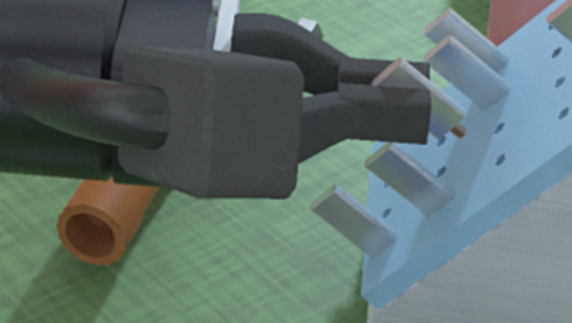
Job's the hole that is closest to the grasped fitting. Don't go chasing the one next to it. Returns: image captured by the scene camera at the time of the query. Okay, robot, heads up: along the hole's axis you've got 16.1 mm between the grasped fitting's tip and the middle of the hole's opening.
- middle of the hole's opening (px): (500, 160)
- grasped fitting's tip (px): (462, 133)
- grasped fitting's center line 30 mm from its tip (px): (387, 72)
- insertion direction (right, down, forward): [0.78, 0.61, 0.16]
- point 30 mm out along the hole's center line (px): (425, 99)
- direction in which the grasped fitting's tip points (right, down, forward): [0.78, 0.60, 0.19]
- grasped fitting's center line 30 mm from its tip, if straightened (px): (386, 71)
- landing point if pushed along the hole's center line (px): (502, 166)
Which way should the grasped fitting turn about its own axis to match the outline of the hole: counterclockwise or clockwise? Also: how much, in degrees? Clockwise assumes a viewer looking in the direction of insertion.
Unclear from this view: somewhere between 14 deg clockwise and 35 deg counterclockwise. A closer look or another angle would help.
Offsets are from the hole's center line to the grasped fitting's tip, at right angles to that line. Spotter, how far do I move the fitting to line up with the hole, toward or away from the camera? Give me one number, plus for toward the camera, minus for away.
-4 mm
